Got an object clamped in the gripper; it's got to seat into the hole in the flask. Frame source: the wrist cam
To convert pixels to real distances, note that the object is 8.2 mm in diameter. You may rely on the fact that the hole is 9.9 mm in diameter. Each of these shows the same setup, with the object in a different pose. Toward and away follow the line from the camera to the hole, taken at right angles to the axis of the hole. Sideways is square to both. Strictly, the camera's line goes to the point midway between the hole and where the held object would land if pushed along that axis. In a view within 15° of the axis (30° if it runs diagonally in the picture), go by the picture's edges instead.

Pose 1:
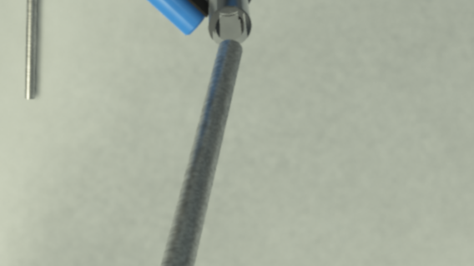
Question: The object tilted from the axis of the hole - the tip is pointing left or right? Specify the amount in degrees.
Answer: Right, 11°
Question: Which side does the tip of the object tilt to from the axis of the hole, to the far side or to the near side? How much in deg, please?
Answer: Near side, 16°
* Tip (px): x=230, y=49
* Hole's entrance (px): x=229, y=27
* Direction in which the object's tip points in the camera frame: [0.22, -0.79, 0.56]

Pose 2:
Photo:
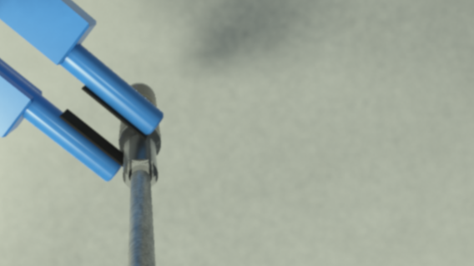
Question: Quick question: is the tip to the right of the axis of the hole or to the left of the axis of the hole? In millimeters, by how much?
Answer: 0.0 mm
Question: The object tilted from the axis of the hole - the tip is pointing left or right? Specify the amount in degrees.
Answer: 0°
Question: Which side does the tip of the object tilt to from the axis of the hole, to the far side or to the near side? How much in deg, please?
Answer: 0°
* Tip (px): x=140, y=178
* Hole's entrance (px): x=140, y=175
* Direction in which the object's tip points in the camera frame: [-0.06, -0.39, 0.92]

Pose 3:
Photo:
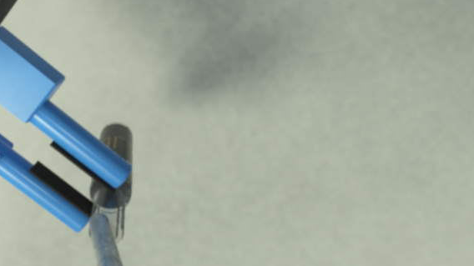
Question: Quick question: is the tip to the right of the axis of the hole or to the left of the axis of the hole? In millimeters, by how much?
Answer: Left, 3.7 mm
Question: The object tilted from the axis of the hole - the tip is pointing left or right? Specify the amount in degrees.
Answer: Left, 7°
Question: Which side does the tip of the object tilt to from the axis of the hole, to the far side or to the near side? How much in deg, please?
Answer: Far side, 11°
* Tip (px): x=98, y=222
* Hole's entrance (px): x=106, y=233
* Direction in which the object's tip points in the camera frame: [-0.21, -0.22, 0.95]

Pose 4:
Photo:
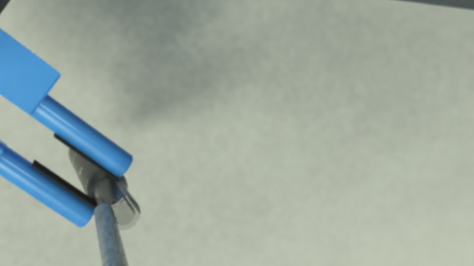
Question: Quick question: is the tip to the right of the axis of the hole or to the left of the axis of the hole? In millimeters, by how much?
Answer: Left, 6.9 mm
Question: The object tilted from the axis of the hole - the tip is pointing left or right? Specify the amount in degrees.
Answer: Right, 5°
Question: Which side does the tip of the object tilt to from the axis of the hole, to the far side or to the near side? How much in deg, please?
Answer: Far side, 3°
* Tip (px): x=103, y=212
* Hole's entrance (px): x=123, y=214
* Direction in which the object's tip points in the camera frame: [-0.20, -0.26, 0.95]

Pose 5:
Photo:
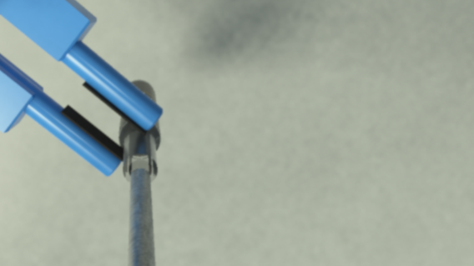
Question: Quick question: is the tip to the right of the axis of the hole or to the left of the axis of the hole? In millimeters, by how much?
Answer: 0.0 mm
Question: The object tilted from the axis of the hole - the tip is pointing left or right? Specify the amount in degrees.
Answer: 0°
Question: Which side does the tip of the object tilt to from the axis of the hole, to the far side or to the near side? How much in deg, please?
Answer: 0°
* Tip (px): x=140, y=177
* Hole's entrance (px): x=140, y=170
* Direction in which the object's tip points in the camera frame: [-0.06, -0.39, 0.92]

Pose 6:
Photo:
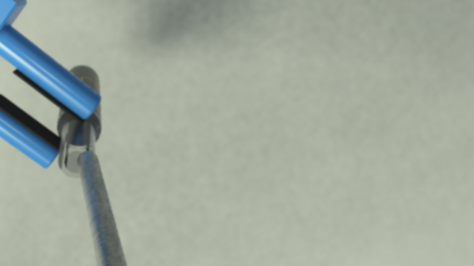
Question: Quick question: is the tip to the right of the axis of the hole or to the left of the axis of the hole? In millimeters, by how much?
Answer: Right, 4.2 mm
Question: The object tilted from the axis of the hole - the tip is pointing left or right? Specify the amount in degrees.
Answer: Left, 6°
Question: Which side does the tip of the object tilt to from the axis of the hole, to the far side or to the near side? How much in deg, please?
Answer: Near side, 2°
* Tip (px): x=87, y=160
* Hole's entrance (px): x=76, y=162
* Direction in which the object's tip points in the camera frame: [-0.24, -0.46, 0.86]

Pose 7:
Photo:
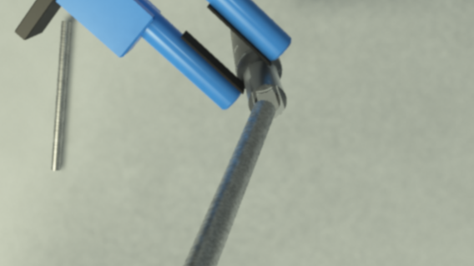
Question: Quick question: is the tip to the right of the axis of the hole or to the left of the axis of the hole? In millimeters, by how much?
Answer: Left, 1.8 mm
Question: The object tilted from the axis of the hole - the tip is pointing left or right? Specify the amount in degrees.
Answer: Right, 20°
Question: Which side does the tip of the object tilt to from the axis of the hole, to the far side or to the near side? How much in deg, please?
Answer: Near side, 7°
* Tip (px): x=264, y=109
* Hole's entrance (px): x=267, y=102
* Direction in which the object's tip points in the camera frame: [0.35, -0.62, 0.70]

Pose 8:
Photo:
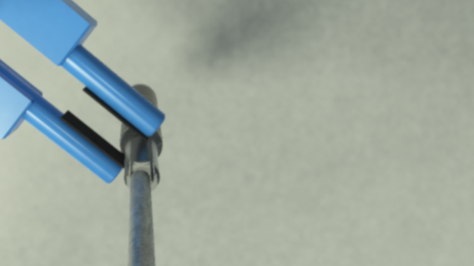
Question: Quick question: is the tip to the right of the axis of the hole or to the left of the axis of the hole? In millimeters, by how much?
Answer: Left, 0.7 mm
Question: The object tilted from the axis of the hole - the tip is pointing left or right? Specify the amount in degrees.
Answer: 0°
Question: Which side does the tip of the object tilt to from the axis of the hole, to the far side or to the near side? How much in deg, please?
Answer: 0°
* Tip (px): x=140, y=179
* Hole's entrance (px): x=142, y=178
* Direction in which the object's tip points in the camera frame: [-0.06, -0.39, 0.92]
